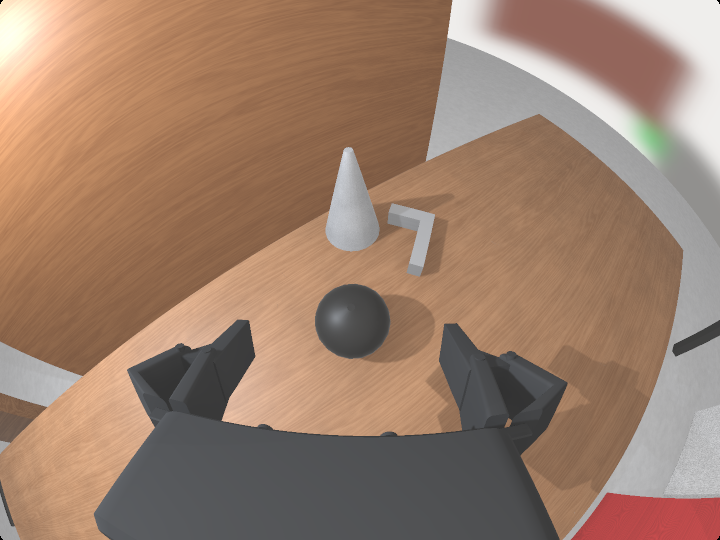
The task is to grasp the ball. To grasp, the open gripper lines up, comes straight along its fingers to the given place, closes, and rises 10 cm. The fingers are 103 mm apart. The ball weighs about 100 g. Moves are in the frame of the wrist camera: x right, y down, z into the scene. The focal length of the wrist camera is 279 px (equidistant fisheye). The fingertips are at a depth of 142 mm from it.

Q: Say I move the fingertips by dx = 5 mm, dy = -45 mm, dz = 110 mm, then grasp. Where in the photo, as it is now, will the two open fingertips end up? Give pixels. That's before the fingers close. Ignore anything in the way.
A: (300, 262) and (412, 263)

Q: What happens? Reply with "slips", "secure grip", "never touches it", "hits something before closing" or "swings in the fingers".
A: never touches it
